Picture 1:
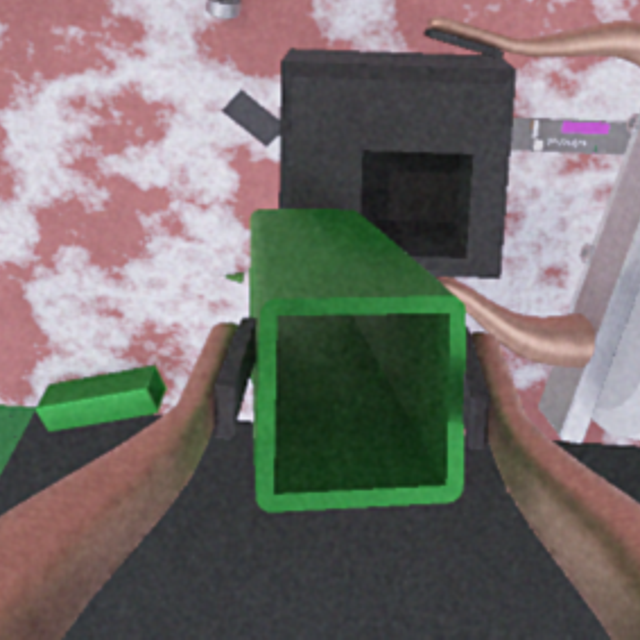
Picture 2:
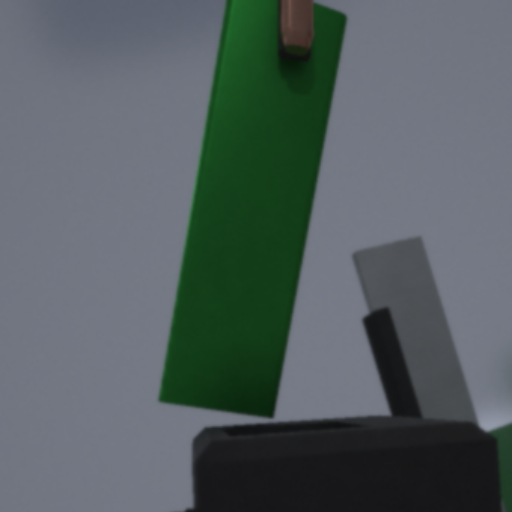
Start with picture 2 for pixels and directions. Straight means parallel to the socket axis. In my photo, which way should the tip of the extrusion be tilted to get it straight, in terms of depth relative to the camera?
Toward the camera
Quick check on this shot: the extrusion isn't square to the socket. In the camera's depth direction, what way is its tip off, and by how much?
Away from the camera, 8°
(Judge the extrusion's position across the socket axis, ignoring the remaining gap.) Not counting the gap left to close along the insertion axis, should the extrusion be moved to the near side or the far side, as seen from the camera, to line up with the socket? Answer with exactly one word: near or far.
near
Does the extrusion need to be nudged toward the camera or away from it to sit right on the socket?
Toward it
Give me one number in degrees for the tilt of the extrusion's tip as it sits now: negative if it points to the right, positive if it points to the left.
+13°
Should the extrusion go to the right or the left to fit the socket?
It should go to the right.
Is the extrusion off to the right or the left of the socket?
It's off to the left.
